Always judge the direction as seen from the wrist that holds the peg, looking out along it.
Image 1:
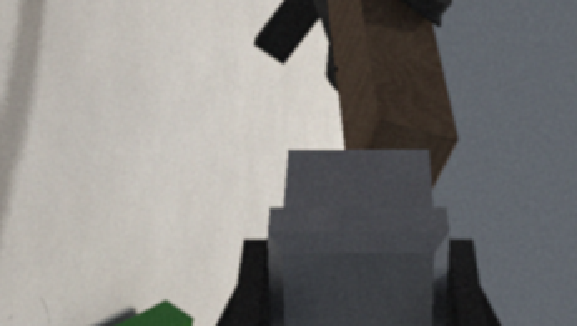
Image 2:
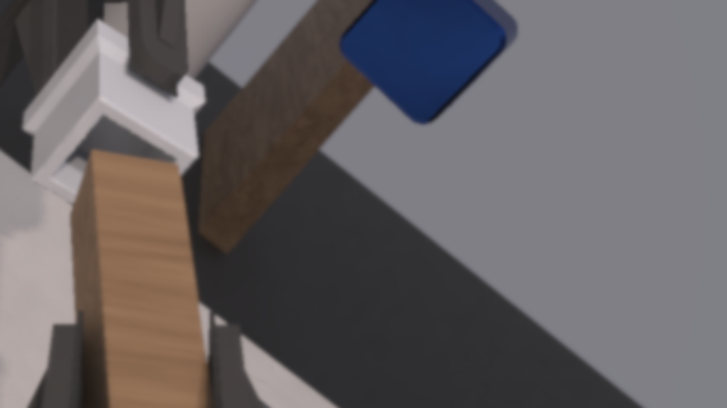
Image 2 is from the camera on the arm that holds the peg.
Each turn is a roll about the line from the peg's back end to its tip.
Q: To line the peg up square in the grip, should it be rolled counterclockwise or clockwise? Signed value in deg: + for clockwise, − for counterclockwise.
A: -16

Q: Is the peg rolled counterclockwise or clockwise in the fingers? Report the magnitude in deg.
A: 16° clockwise

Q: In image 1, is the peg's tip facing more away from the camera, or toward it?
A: Toward
